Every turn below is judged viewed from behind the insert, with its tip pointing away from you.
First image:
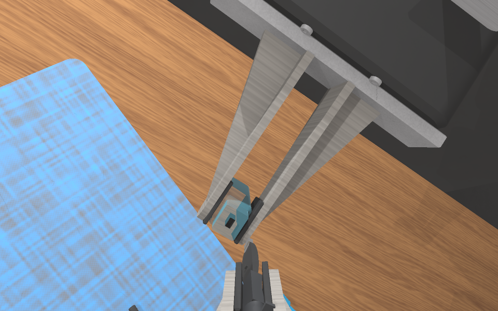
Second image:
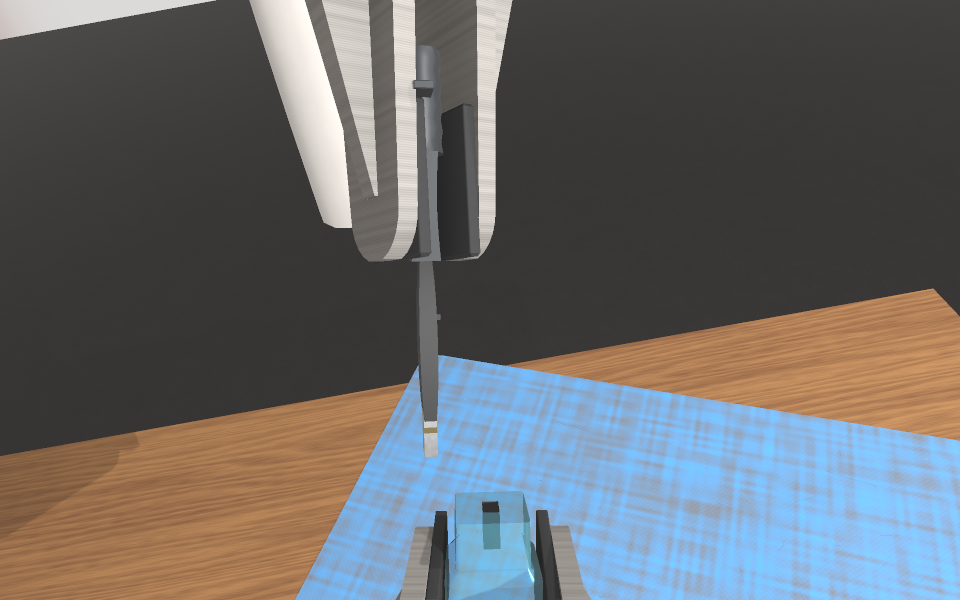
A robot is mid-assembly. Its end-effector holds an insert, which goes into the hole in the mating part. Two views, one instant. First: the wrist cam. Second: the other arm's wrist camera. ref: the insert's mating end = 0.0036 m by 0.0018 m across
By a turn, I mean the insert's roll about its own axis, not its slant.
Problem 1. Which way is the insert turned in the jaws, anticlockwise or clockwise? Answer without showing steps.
clockwise

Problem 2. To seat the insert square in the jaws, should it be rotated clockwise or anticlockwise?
anticlockwise
